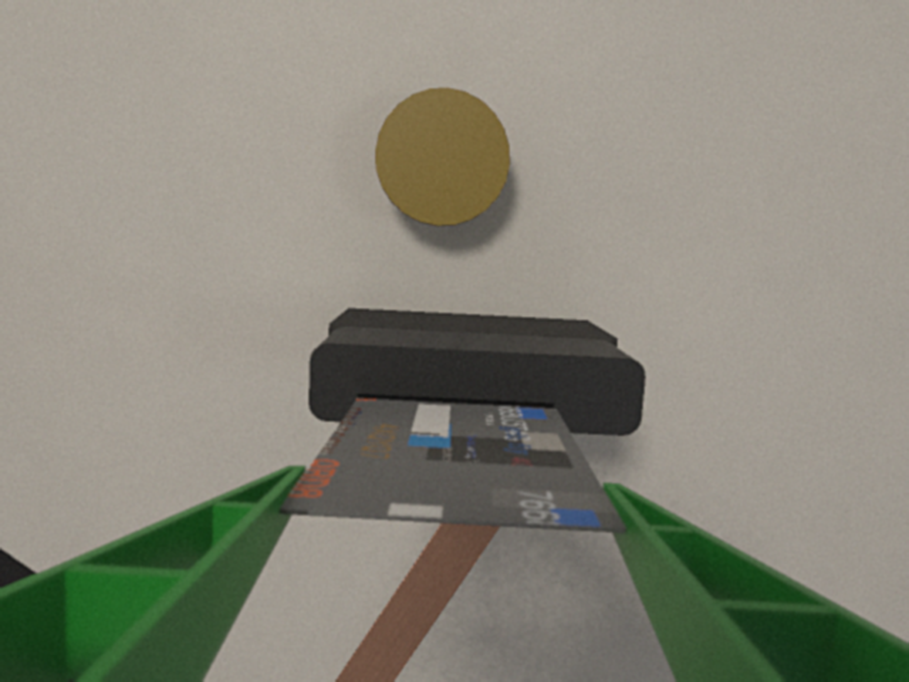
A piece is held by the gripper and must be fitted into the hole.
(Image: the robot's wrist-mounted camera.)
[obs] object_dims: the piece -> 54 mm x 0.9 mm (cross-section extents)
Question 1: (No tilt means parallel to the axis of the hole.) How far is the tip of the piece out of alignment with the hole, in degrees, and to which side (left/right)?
2 degrees, right
